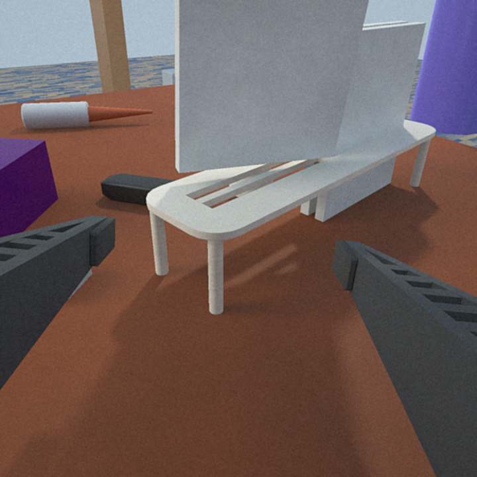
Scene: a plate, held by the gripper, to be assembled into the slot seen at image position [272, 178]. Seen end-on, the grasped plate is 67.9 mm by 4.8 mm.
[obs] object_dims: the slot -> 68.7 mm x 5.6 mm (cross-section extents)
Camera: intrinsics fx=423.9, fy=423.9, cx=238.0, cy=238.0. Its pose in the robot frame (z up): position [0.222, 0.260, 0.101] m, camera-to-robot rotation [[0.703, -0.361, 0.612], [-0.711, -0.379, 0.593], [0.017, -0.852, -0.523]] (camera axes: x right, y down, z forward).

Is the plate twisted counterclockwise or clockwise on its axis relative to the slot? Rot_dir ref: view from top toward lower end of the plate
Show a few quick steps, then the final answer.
Across its lower end, its midline runs from (177, 170) to (330, 154)
Matched to the slot, that would run from (194, 186) to (309, 143)
So it's rolled about 23° clockwise
Answer: Clockwise
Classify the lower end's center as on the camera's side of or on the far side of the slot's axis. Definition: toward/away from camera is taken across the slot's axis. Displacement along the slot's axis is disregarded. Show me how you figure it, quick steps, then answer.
Lower end at (259, 162), slot at (272, 178)
Gap along the axis ≈ 4.2 mm
Pushed straight in, it lands at (258, 171)
Its miss has a component of 6.2 px away from the camera
Scale that way ≈ 0.98 px/mm
Offset = 6.2 / 0.98 = 6.3 mm
Answer: Far side
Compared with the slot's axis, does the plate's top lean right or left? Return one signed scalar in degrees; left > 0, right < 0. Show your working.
Lower end at (259, 162)
50 mm back along its center line: (275, 24)
If it were straight, that would be at (265, 23)
The difference has a component of 10.0 px right
At about 2.96 px/mm, that's 10.0 / 2.96 = 3.4 mm
Its top leans asin(3.4 / 50) = 4° that way, so its lower end points left
Answer: -4
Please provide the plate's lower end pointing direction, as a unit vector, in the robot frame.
[0.00, 0.09, -1.00]
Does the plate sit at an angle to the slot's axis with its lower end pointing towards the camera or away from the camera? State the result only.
Away
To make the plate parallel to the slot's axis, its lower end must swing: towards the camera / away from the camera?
Towards
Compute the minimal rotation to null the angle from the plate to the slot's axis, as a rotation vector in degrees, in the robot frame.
[-5, 0, 0]
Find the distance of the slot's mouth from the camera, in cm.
16.9 cm
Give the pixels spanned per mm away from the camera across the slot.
1.0
